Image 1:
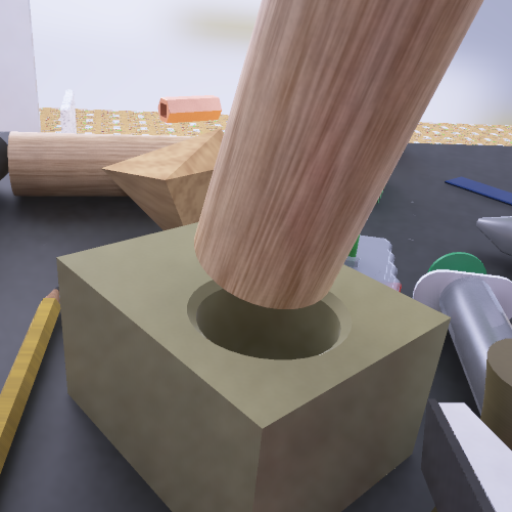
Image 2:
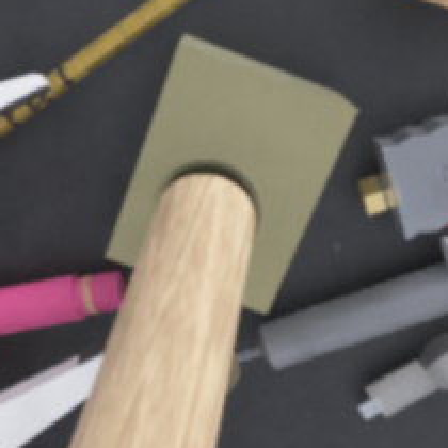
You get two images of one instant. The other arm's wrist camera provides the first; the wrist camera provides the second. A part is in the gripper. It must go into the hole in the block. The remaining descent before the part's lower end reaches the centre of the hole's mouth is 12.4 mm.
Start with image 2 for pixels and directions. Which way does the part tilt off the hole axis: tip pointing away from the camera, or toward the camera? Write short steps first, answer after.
If it were straight, the part would be seen about 16° from end-on
It's seen about 34° from end-on
Its back end leans 34 - 16 = 18° away from the camera, so its tip points toward the camera
Answer: Toward

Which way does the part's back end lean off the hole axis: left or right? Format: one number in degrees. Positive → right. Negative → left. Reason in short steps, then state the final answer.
Tip at (205, 217)
50 mm back along its center line: (177, 324)
If it were straight, that would be at (203, 274)
The difference has a component of 23.8 px left
At about 3.99 px/mm, that's 23.8 / 3.99 = 6.0 mm
Its back end leans asin(6.0 / 50) = 7° that way, so its tip points right
Answer: -7

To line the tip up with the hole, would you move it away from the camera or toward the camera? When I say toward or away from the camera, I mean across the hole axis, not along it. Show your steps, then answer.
Image 2: tip at (205, 217), hole at (205, 214)
Image 1: tip at (265, 254), hole at (269, 310)
Let g be the gap along the axis, d the offset away from image 2's camera, and s the offset to the right in image 2
s ≈ 0.2 mm
In image 2 it looks 1.0 mm out along the axis: 0.27 g + 0.96 d = 1.0
In image 1 it looks 11.3 mm out along the axis: 0.86 g - 0.22 d + 0.46 s = 11.3
Solving: g = 12.4 mm, d = -2.4 mm
Answer: Away

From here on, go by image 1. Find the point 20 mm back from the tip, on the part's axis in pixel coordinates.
(297, 175)

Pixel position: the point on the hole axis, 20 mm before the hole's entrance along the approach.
(279, 224)

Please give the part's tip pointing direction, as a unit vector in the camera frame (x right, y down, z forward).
[-0.29, 0.71, 0.65]

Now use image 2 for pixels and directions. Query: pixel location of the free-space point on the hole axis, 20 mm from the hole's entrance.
(204, 232)

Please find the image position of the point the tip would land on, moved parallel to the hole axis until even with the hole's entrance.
(206, 206)

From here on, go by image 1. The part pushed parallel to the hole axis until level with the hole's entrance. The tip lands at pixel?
(260, 306)

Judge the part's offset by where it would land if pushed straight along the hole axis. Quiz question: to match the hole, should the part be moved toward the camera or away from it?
Toward it
